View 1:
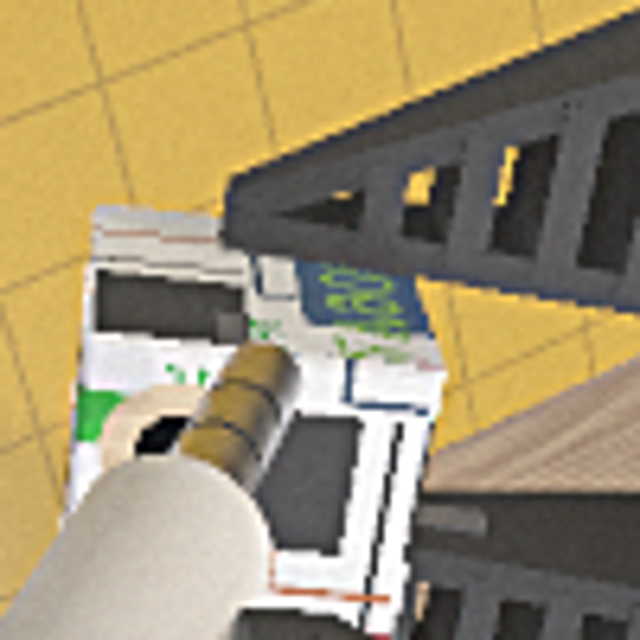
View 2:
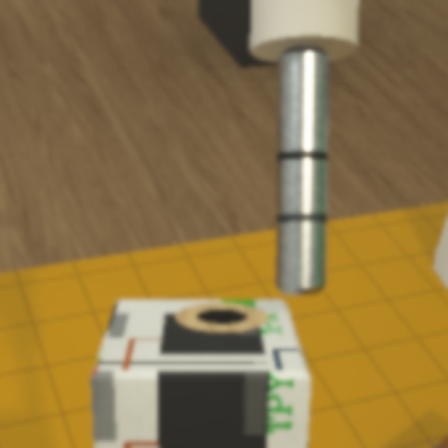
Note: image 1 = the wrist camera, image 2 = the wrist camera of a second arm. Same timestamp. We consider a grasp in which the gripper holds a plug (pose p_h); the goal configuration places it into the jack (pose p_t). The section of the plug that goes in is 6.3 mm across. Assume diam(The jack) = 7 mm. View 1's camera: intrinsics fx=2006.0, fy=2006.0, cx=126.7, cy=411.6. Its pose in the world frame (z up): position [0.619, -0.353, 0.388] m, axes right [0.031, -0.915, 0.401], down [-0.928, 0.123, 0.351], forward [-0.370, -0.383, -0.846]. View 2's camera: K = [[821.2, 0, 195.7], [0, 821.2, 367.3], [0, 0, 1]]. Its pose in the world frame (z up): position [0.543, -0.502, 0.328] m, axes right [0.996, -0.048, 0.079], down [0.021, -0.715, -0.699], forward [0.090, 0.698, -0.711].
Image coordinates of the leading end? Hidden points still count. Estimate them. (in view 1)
(264, 375)

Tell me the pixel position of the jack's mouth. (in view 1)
(176, 453)

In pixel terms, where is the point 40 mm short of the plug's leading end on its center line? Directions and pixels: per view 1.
(131, 621)

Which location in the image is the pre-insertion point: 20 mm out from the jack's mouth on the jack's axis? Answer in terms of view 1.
(180, 575)

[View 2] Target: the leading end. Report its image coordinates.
(300, 294)

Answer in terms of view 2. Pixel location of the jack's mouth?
(222, 316)

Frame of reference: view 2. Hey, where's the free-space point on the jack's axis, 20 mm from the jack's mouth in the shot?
(224, 167)

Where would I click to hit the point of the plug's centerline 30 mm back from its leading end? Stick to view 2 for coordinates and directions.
(303, 50)

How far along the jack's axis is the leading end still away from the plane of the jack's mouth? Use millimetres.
5 mm

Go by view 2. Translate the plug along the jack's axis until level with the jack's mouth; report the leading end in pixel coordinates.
(298, 330)

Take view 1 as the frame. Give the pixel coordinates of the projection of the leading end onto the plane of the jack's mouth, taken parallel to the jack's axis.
(261, 350)

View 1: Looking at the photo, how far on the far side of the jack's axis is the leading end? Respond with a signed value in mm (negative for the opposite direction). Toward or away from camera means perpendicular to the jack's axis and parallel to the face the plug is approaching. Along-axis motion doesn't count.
-8

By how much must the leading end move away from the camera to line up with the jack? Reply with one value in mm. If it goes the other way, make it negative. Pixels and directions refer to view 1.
+8

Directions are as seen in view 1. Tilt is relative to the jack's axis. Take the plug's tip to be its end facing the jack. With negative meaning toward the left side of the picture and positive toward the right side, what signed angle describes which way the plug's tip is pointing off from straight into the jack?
+14°

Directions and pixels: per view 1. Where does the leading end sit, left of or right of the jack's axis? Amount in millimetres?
Right, 7 mm

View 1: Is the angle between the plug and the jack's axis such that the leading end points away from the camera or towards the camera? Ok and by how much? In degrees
Away, 3 degrees

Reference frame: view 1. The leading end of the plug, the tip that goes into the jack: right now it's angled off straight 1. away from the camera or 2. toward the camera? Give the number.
1

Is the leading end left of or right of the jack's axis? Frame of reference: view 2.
Right
